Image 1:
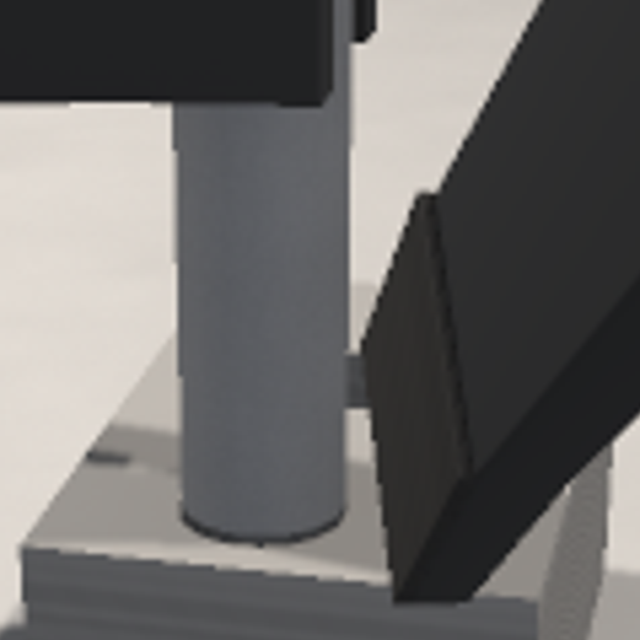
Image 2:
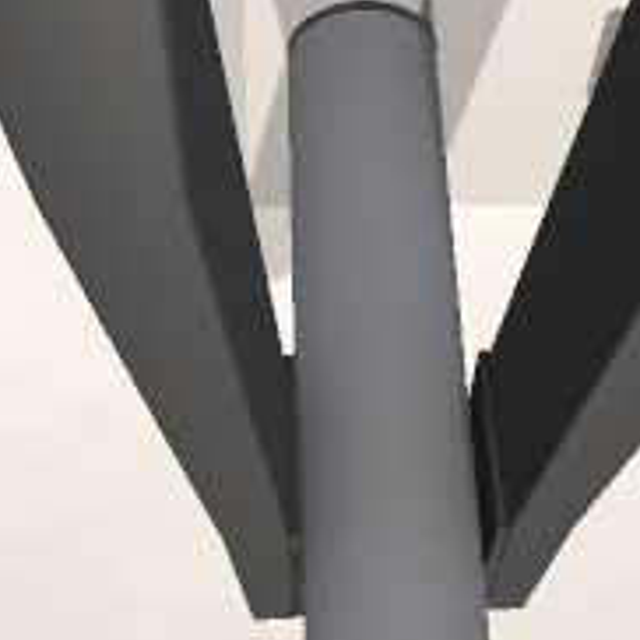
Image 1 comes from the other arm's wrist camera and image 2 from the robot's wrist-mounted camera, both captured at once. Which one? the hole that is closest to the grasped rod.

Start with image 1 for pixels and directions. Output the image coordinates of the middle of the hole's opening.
(262, 509)
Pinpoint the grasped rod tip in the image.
(263, 507)
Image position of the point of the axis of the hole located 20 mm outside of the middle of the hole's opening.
(260, 339)
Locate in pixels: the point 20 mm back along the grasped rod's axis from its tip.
(262, 338)
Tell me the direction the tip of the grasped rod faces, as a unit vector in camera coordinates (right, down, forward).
[0.02, 0.88, 0.47]
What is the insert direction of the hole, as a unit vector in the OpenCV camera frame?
[0.02, 0.88, 0.47]
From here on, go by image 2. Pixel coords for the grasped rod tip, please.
(361, 53)
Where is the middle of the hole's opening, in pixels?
(361, 52)
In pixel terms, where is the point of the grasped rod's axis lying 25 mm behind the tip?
(370, 217)
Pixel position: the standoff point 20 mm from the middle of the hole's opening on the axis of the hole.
(369, 179)
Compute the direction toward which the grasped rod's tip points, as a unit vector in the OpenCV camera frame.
[-0.08, -0.93, 0.36]
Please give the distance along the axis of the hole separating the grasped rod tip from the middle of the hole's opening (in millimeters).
0.2
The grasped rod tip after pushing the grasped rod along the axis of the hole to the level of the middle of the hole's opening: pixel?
(361, 52)
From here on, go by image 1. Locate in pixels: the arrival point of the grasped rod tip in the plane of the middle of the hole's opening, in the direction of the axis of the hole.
(263, 509)
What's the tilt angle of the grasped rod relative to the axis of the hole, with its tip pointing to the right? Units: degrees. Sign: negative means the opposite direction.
0
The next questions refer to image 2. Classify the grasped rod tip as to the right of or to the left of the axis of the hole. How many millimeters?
0.0 mm
